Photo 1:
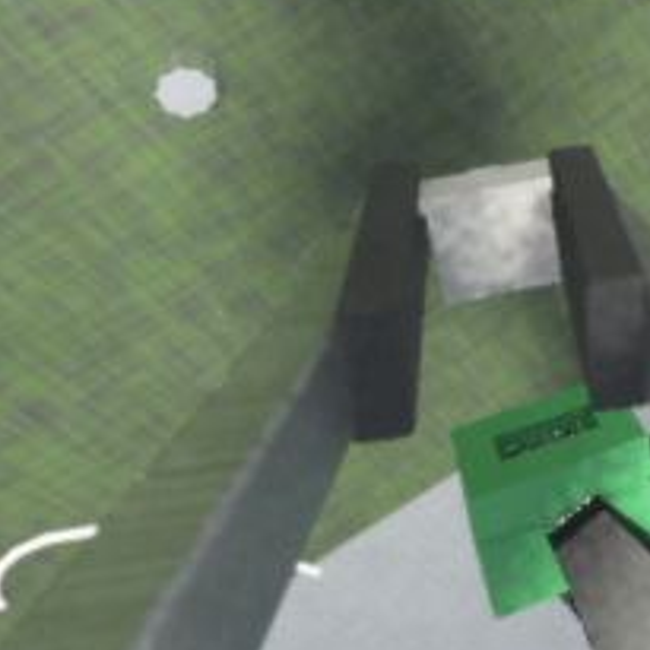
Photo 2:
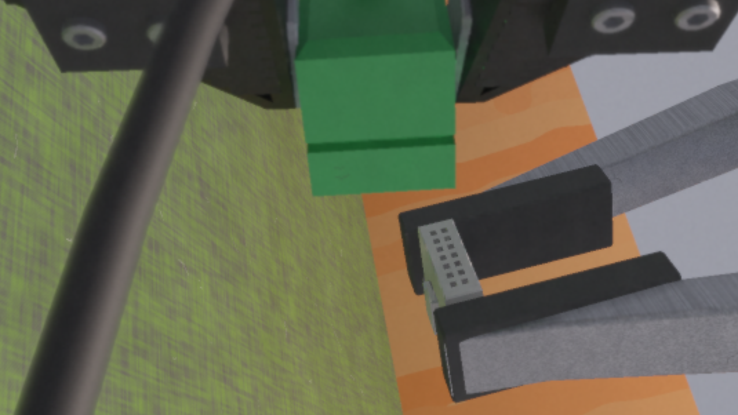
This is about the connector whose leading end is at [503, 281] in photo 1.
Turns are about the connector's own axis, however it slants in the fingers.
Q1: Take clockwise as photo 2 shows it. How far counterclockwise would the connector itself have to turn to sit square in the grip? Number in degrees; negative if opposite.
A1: 0
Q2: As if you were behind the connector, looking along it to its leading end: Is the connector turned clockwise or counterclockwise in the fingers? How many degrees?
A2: 0°
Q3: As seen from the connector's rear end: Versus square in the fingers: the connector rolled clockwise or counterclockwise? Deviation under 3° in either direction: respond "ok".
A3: ok
